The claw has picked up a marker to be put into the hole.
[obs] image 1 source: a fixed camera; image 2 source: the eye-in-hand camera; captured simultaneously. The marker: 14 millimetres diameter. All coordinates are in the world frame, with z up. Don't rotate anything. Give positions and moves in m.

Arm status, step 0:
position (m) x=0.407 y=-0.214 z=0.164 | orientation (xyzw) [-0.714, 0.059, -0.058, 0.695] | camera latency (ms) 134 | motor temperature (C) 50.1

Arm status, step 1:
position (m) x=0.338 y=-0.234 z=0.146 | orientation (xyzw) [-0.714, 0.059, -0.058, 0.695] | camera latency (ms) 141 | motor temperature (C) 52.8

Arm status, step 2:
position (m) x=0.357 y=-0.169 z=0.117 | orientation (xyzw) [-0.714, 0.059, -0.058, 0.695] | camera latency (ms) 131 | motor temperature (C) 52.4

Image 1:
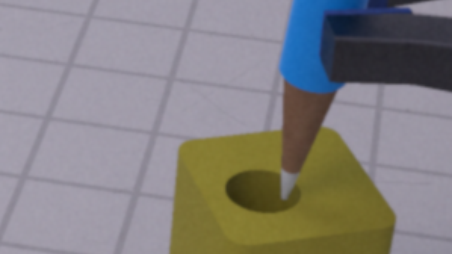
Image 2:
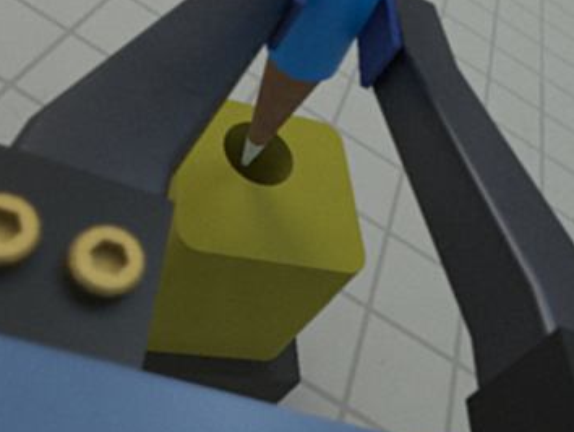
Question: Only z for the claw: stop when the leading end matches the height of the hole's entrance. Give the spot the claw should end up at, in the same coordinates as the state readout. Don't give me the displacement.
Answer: x=0.357 y=-0.169 z=0.117

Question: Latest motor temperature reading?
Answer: 52.4 C
